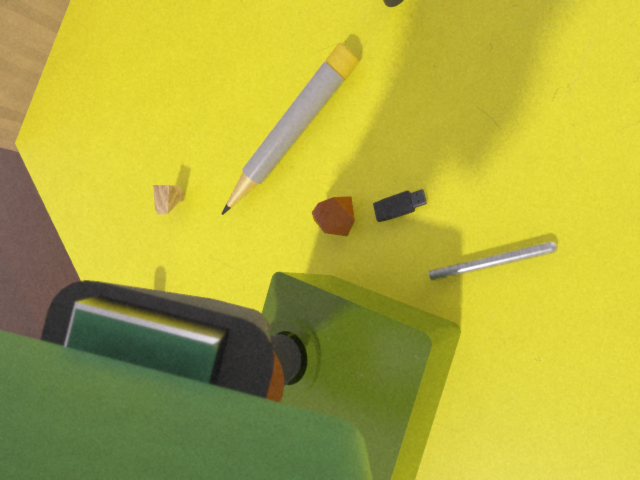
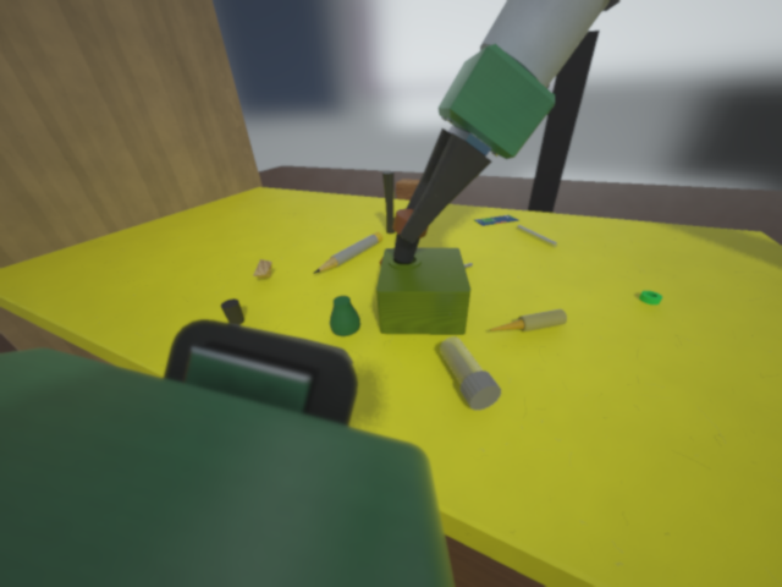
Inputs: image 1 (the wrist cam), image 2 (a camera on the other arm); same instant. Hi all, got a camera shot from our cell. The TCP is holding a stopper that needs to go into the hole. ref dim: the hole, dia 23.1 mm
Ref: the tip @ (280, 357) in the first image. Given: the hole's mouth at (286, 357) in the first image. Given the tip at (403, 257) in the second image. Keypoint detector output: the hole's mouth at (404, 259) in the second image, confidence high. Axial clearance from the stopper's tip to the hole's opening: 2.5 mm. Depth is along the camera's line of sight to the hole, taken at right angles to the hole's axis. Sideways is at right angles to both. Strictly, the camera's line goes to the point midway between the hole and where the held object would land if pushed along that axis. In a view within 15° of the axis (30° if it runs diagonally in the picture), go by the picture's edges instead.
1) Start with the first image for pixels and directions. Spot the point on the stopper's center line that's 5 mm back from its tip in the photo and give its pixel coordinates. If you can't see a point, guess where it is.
(274, 360)
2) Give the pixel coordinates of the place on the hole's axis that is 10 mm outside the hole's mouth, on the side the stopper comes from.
(271, 361)
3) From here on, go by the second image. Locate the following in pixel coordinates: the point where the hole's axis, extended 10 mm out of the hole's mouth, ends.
(404, 250)
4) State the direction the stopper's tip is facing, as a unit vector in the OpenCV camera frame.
[-0.19, 0.80, 0.56]
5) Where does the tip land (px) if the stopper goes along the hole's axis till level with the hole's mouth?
(403, 259)
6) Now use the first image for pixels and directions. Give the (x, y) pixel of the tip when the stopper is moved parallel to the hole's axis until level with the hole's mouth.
(283, 356)
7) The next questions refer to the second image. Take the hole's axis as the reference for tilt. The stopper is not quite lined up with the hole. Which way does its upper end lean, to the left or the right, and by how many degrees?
To the right, 13°
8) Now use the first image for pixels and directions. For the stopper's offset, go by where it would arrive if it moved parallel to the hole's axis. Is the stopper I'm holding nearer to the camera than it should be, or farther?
It's farther than it should be.
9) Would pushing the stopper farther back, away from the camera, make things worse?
Yes
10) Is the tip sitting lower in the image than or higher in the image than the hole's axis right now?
Higher
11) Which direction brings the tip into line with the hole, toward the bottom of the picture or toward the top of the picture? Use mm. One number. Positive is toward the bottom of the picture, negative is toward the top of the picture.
1
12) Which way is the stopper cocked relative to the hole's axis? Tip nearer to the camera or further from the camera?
Further
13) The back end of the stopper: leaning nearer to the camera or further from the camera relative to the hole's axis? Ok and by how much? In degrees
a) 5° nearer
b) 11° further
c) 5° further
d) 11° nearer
d
